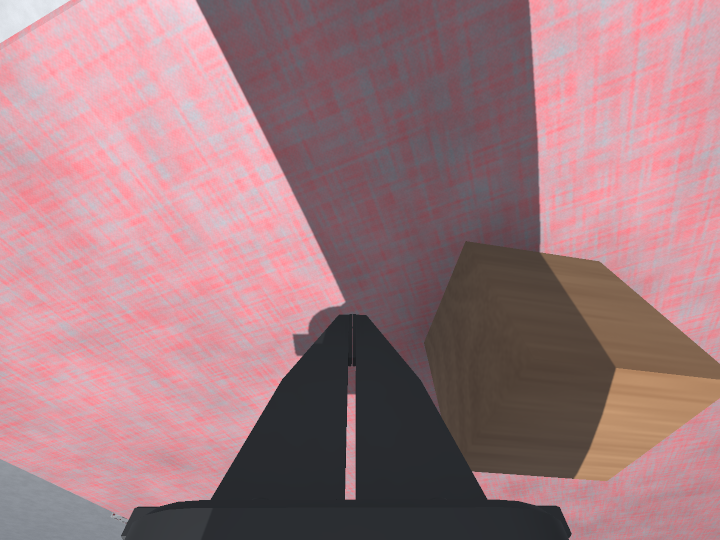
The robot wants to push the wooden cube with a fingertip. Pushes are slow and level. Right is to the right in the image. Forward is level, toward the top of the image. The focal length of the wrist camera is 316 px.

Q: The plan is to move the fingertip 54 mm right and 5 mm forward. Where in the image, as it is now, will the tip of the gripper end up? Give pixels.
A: (481, 308)

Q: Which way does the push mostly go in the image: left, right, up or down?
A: right

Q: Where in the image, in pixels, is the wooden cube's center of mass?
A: (533, 356)

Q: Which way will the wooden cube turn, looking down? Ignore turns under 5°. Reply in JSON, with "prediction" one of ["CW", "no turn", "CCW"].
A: {"prediction": "CW"}
